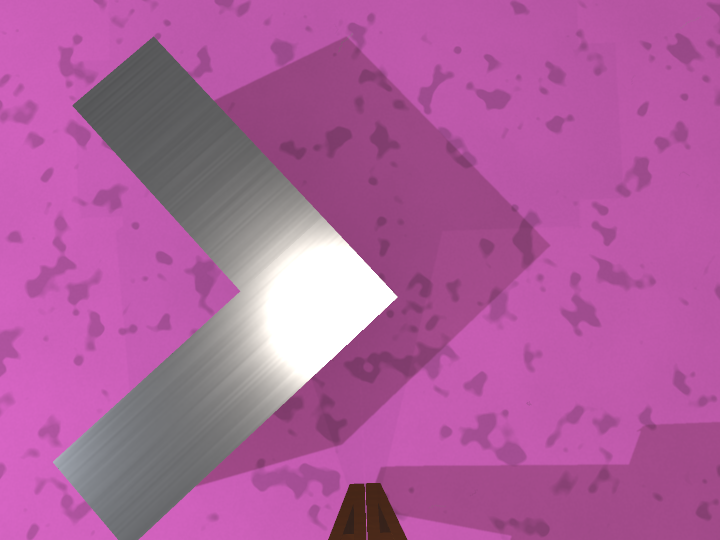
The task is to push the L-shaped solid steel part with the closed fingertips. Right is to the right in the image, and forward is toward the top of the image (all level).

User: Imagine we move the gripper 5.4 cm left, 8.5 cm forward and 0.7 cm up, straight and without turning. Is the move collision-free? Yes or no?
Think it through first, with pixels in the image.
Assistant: Path of the gripper's tip: (365, 500) to (155, 164)
Height above the table: 0.5 cm to 1.2 cm
After 2.8 cm, a finger hits the L-shaped solid steel part at (291, 390).
Answer: No
